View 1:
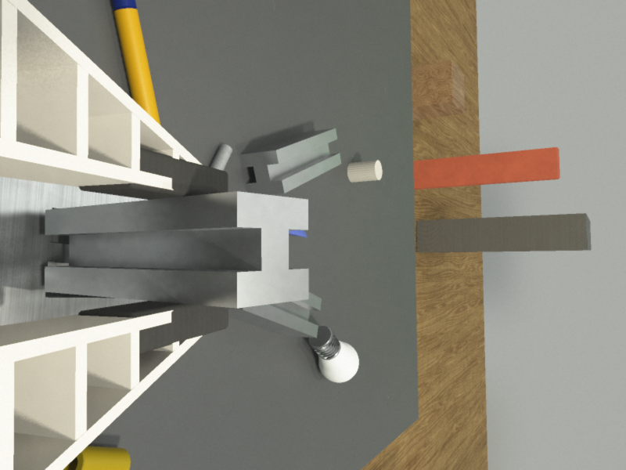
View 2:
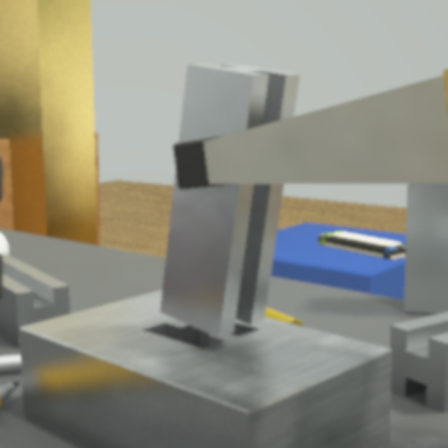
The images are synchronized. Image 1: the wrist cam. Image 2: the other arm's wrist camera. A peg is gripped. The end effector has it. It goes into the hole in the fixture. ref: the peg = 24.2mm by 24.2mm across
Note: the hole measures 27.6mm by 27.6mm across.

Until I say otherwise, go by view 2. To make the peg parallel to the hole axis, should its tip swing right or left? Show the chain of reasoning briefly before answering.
Tip at [212, 316]
50 mm back along its center line: [231, 165]
If it were straight, that would be at [210, 162]
The difference has a component of 20.6 px right
At about 3.23 px/mm, that's 20.6 / 3.23 = 6.4 mm
Its tail end leans asin(6.4 / 50) = 7° that way, so its tip points left
=> Right
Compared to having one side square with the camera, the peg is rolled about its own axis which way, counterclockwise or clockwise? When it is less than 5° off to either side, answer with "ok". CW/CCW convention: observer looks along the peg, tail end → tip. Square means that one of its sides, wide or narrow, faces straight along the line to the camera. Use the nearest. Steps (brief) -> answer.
Across its tip, its midline runs from [183, 304] to [242, 328]
Square to the camera, that would run from [175, 311] to [249, 321]
So it's rolled about 35° clockwise
=> Clockwise
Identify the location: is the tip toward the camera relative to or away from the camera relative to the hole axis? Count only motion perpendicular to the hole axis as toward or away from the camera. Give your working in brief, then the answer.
View 2: tip at [212, 316], hole at [200, 329]
View 1: tip at [83, 250], hole at [86, 255]
Let g be the gap along the axis, d the offset away from view 2's camera, and s the offset to the right in view 2
s ≈ 3.8 mm
In view 2 it looks 4.2 mm out along the axis: 0.95 g + 0.3 d = 4.2
In view 1 it looks -1.5 mm across the axis (down is positive): 0.79 d + 0.62 s = -1.5
Solving: g = 6.0 mm, d = -4.9 mm
=> Toward
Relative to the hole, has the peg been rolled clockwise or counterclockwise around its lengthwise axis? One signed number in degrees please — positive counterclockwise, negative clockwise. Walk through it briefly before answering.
Across its tip, its midline runs from [183, 304] to [242, 328]
Matched to the hole, that would run from [185, 303] to [240, 329]
So it's rolled about 5° counterclockwise
=> 5
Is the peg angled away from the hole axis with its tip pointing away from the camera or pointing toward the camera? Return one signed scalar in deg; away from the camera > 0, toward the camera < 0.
5
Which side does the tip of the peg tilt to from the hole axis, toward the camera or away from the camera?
Away
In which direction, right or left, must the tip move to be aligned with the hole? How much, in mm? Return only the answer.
Left, 3.8 mm
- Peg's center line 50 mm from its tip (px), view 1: [188, 249]
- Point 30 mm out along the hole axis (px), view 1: [154, 254]
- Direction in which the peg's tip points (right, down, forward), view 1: [-0.80, 0.02, 0.60]
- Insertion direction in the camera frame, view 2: [0.03, 0.99, 0.16]
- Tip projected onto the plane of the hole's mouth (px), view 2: [212, 334]
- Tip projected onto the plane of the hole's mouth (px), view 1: [70, 250]
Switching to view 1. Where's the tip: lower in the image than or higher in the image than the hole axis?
Higher
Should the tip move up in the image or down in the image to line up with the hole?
Down
